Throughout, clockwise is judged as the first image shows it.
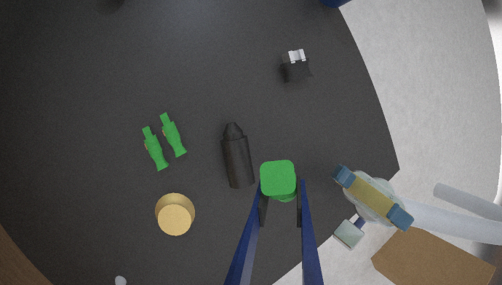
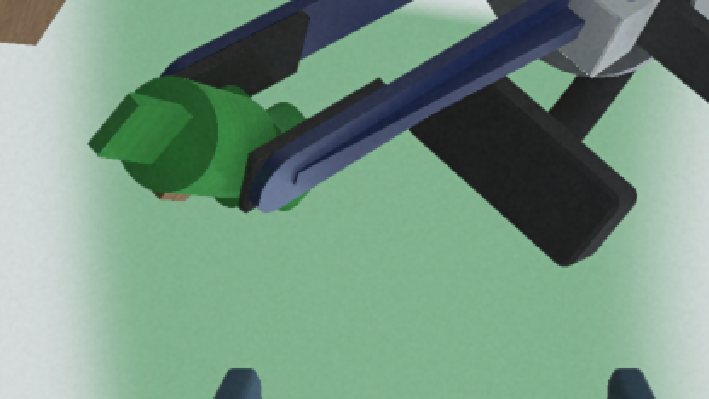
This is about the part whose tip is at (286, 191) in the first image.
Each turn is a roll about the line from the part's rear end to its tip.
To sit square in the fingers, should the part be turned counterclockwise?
no
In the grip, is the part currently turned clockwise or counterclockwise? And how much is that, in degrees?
6 degrees counterclockwise
